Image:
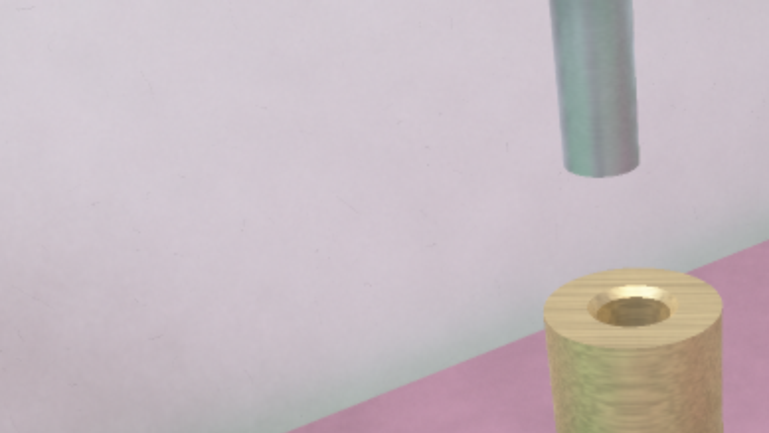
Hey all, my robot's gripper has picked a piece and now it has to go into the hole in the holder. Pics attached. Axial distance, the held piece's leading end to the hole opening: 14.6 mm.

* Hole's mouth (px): (633, 305)
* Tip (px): (601, 162)
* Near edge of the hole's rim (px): (634, 322)
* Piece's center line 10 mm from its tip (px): (594, 60)
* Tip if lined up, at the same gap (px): (625, 171)
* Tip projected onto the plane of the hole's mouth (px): (610, 295)
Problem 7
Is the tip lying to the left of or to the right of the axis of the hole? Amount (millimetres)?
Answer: Left, 2.3 mm
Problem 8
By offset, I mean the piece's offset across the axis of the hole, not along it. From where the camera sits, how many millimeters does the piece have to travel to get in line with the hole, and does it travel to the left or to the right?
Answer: 2.3 mm, to the right
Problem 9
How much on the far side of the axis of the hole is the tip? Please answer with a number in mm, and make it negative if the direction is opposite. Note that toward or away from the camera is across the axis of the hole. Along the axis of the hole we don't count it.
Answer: 2.8
